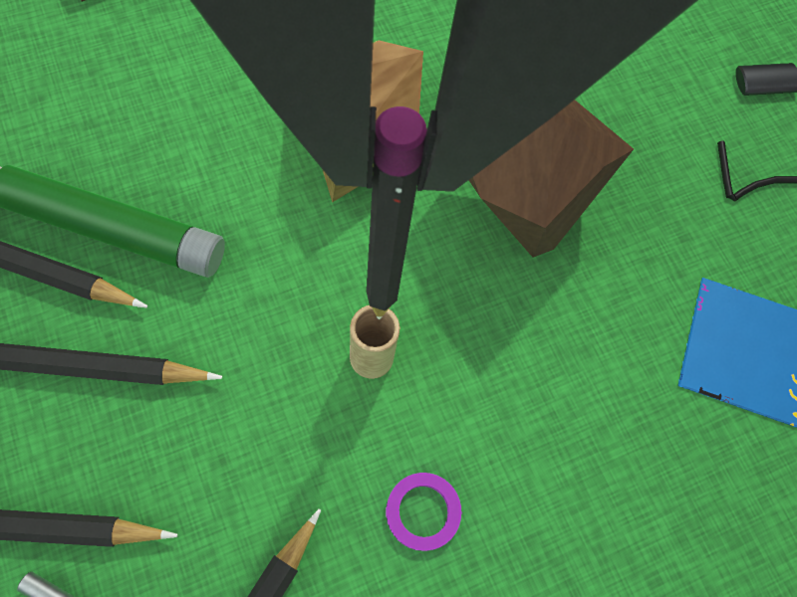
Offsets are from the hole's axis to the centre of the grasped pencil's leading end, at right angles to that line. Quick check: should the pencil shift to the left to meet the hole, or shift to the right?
It should shift to the left.

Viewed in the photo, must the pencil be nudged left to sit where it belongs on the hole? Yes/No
Yes

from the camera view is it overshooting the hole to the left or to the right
to the right

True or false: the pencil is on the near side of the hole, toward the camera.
False

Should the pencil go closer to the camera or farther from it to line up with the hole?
Closer

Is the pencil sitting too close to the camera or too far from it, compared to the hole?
Too far
